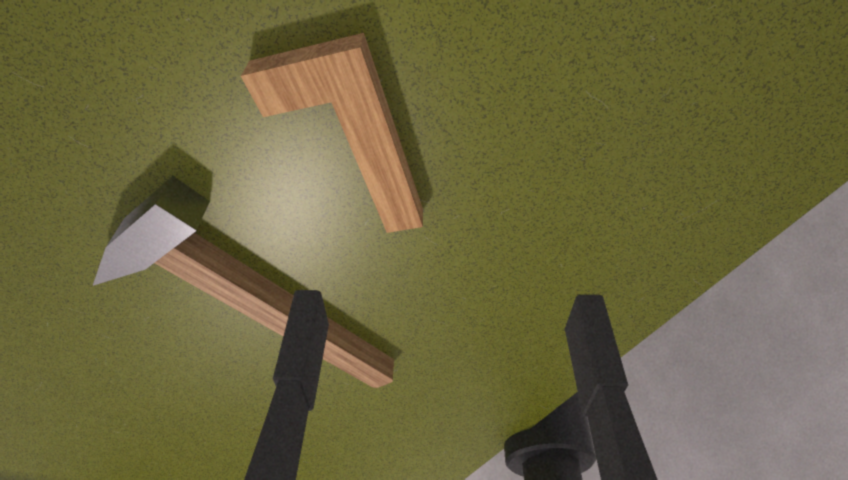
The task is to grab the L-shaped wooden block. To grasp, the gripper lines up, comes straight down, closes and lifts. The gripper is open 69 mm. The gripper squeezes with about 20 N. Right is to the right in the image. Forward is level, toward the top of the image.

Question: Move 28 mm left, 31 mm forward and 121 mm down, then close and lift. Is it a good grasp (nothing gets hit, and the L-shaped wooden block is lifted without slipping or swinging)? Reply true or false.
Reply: false
